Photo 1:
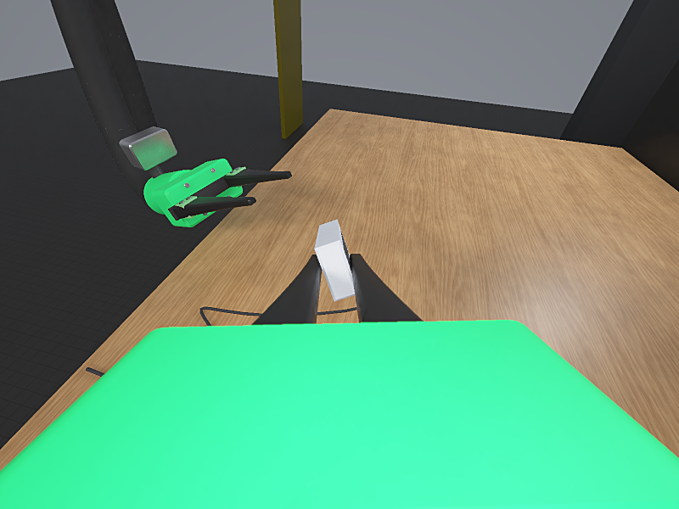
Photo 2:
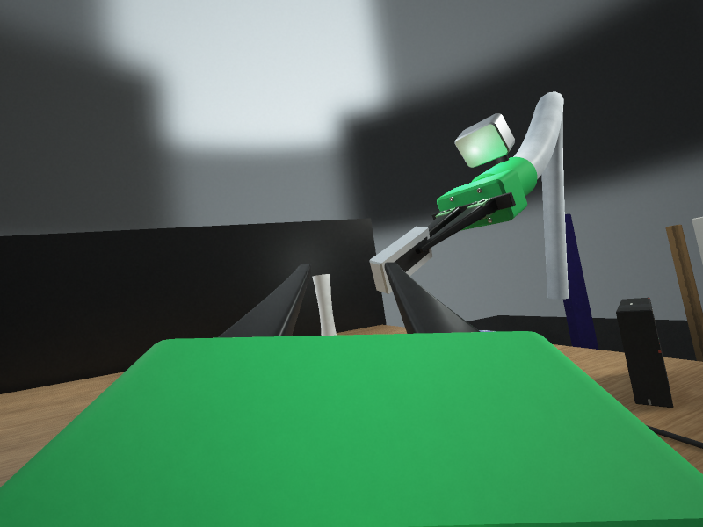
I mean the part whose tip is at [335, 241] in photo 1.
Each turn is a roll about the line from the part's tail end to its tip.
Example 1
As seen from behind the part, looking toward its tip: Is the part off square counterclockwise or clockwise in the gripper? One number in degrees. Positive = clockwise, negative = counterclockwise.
-17.9

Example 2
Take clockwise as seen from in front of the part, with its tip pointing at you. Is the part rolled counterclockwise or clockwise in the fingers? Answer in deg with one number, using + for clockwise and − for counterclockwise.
+17.9
